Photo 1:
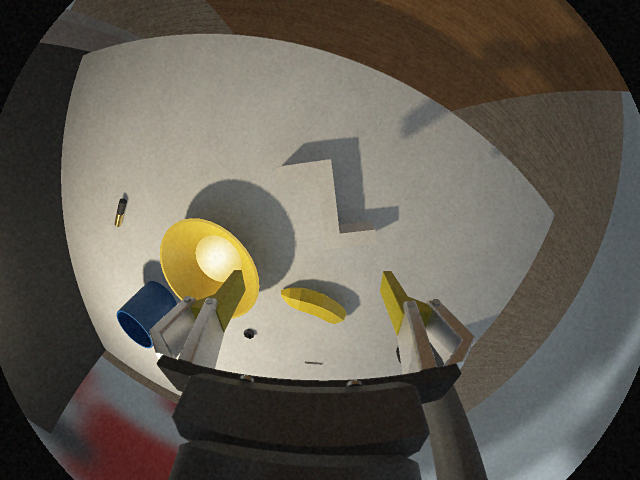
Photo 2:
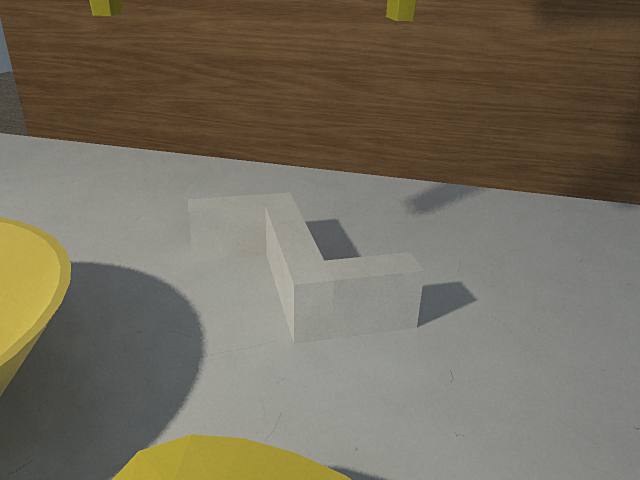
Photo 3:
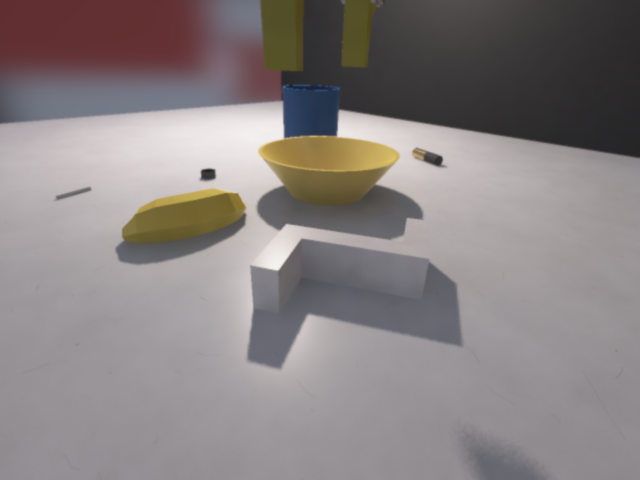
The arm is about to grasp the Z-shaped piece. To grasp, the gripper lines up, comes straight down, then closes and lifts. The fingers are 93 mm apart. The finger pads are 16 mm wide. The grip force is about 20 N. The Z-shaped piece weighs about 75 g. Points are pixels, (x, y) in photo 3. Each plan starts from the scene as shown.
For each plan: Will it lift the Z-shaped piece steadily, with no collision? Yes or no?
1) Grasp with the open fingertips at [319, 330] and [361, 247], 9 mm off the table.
Yes
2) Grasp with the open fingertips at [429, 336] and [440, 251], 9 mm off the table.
No
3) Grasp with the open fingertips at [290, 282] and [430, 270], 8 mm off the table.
No
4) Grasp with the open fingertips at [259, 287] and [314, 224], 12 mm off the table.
No
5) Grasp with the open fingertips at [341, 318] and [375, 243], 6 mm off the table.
Yes
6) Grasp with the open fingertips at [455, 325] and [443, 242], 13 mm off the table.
No
